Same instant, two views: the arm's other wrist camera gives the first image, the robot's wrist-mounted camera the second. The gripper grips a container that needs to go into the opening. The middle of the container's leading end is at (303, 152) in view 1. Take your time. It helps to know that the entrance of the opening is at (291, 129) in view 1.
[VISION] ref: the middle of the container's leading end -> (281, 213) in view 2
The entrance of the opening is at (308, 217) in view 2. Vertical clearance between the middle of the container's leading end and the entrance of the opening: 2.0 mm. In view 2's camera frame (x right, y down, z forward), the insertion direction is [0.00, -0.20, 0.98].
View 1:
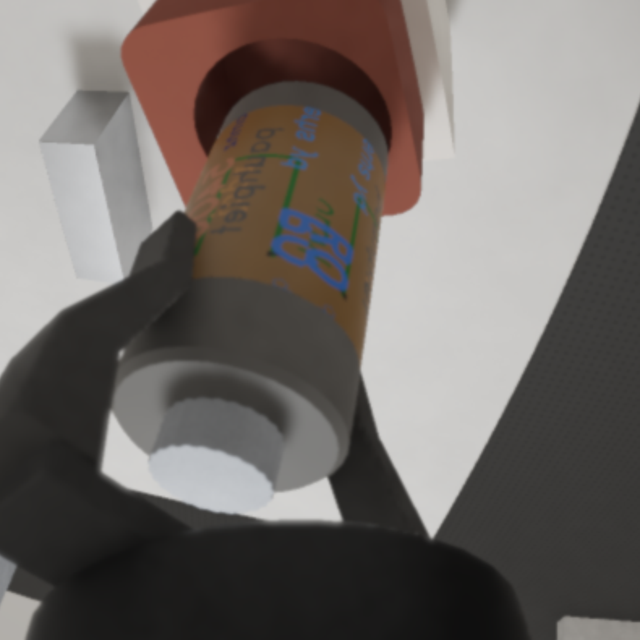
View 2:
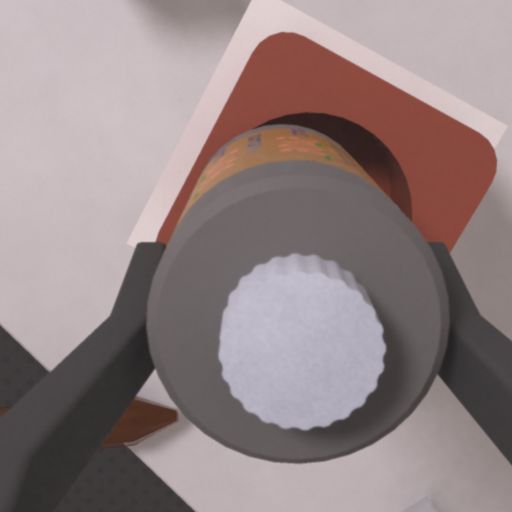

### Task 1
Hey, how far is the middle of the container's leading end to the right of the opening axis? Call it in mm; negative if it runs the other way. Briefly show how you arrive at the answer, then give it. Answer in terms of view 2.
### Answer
Leading end at (281, 213), opening at (308, 217)
Gap along the axis ≈ 2.0 mm
Pushed straight in, it lands at (281, 211)
Its miss has a component of 27.1 px to the left
Scale that way ≈ 3.25 px/mm
Offset = 27.1 / 3.25 = 8.3 mm
=> -8.3
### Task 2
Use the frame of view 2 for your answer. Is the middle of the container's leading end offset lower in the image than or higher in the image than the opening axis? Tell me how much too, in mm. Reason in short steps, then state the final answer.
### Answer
Leading end at (281, 213), opening at (308, 217)
Gap along the axis ≈ 2.0 mm
Pushed straight in, it lands at (281, 211)
Its miss has a component of 5.2 px toward the top of the picture
Scale that way ≈ 3.19 px/mm
Offset = 5.2 / 3.19 = 1.6 mm
=> 1.6 mm higher
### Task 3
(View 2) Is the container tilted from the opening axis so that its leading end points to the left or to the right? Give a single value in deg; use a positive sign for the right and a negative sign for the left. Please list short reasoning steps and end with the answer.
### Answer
Leading end at (281, 213)
50 mm back along its center line: (287, 251)
If it were straight, that would be at (287, 251)
The difference has a component of 0.0 px to the left
At about 4.07 px/mm, that's 0.0 / 4.07 = 0.0 mm
Its tail end leans asin(0.0 / 50) = 0° that way
=> 0
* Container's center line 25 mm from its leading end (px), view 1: (290, 200)
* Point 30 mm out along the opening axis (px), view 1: (273, 185)
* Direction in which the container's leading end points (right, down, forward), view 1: [0.23, -0.69, 0.69]
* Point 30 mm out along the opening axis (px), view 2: (314, 238)
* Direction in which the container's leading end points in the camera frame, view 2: [0.00, -0.20, 0.98]
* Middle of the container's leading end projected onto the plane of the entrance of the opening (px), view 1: (304, 149)
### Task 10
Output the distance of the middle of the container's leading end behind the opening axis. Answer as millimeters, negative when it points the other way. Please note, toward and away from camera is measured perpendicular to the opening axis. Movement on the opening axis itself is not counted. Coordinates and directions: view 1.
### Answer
6.0
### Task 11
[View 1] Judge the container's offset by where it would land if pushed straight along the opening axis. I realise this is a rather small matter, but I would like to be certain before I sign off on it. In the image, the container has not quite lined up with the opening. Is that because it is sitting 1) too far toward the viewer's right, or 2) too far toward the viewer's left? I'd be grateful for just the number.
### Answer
1
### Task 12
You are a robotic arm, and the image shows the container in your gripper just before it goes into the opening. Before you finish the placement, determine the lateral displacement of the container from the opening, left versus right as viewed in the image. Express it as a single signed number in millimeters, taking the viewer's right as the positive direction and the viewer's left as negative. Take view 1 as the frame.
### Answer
+6.1 mm
